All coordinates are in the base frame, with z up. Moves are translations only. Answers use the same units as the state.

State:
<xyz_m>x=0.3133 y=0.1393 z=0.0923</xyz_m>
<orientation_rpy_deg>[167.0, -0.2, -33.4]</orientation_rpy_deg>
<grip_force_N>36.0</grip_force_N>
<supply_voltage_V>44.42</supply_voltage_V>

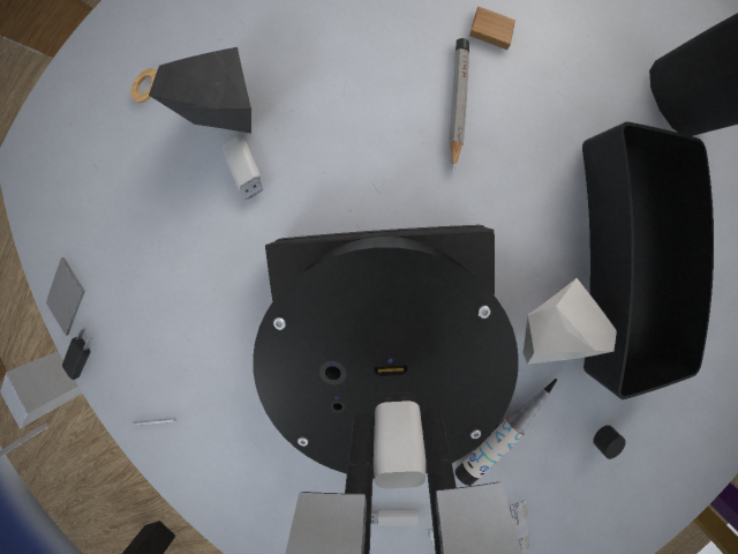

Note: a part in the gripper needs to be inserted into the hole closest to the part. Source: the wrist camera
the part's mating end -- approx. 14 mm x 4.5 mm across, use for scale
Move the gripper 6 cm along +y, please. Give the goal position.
x=0.3133 y=0.1993 z=0.0923
